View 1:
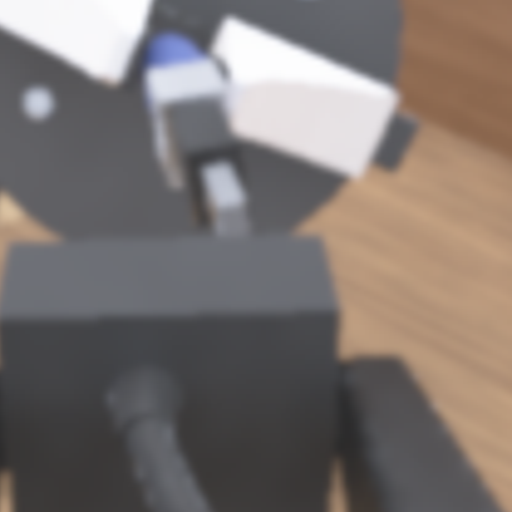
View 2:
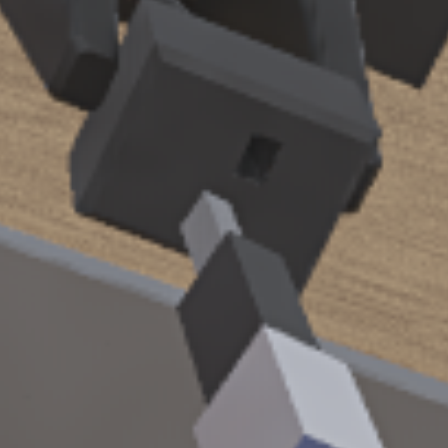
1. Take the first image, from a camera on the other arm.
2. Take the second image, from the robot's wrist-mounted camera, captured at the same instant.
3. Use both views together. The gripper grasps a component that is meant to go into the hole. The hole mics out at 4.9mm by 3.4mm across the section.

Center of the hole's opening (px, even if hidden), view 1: (145, 308)
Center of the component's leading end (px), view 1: (233, 223)
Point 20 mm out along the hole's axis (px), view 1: (145, 220)
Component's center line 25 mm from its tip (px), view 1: (203, 148)
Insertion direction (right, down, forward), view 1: [-0.03, 0.51, -0.86]
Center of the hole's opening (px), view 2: (258, 158)
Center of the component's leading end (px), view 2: (204, 214)
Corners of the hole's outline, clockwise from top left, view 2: (254, 132), (282, 144), (262, 184), (234, 173)
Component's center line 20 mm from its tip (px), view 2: (247, 333)
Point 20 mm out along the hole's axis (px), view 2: (289, 244)
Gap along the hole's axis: 20 mm
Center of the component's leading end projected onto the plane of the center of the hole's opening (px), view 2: (181, 132)
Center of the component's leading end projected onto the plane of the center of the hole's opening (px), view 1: (244, 310)
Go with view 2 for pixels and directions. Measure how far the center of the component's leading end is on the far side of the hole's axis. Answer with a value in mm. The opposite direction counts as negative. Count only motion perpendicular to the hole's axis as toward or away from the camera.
-6
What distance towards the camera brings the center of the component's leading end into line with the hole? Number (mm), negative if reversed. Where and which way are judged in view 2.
-6
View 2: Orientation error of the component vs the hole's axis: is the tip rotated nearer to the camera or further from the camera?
Nearer
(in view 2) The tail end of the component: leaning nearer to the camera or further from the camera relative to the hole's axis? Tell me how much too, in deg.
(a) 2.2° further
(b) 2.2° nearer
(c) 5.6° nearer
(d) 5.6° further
d
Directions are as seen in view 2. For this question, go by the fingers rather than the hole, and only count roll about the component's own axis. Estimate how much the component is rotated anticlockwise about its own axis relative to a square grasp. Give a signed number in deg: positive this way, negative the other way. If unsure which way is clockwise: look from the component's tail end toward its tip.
-32.0
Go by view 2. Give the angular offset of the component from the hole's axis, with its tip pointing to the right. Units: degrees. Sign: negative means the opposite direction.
-2.1
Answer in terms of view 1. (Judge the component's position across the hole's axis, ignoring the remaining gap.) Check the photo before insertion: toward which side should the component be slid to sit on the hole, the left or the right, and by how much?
The left, 9 mm
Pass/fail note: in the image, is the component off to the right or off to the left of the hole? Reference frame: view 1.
Off to the right
